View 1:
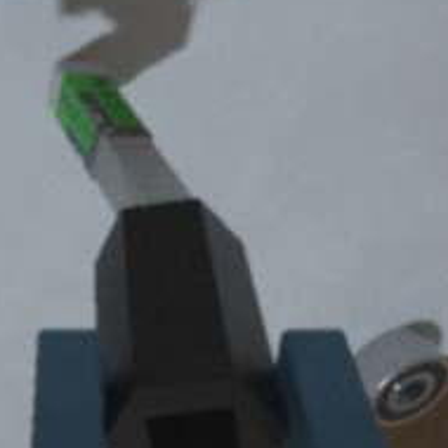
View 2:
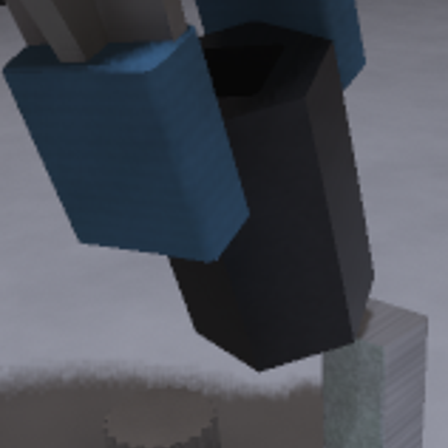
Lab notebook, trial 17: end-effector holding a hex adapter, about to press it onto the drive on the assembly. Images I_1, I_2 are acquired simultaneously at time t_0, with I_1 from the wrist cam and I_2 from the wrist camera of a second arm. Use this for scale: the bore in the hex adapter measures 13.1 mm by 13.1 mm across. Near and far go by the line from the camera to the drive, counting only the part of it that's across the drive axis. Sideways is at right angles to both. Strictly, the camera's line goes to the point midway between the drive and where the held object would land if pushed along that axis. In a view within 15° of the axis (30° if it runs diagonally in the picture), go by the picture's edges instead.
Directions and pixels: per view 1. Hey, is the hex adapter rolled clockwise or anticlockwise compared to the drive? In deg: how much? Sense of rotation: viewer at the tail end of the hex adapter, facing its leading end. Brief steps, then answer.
Across its leading end, its midline runs from (98, 261) to (238, 242)
Matched to the drive, that would run from (99, 240) to (235, 262)
So it's rolled about 22° anticlockwise
So: 22° anticlockwise
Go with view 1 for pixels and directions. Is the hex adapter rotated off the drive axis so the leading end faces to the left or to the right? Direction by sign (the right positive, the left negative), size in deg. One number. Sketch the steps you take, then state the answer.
Leading end at (167, 252)
30 mm back along its center line: (185, 379)
If it were straight, that would be at (242, 371)
The difference has a component of 52.4 px to the left
At about 6.27 px/mm, that's 52.4 / 6.27 = 8.4 mm
Its tail end leans asin(8.4 / 30) = 16° that way, so its leading end points to the right
So: 16
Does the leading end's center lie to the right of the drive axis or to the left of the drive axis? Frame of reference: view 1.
left
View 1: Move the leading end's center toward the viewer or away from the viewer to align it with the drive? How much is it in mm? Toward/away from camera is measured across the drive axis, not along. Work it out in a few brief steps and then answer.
View 1: leading end at (167, 252), drive at (194, 270)
View 2: leading end at (285, 305), drive at (374, 320)
Let g be the gap along the axis, d the offset away from view 1's camera, and s the offset to the right in view 1
s ≈ -2.6 mm
In view 1 it looks -5.5 mm out along the axis: 0.76 g + 0.65 d + 0.01 s = -5.5
In view 2 it looks -13.4 mm across the axis (right is positive): 1.0 d - 0.08 s = -13.4
Solving: g = 4.4 mm, d = -13.6 mm
So: 13.6 mm away
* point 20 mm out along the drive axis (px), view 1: (241, 340)
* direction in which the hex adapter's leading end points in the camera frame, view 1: [0.00, -0.53, 0.85]
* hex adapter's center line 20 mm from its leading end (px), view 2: (258, 201)
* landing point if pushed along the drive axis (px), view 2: (287, 330)
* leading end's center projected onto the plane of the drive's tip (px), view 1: (158, 237)
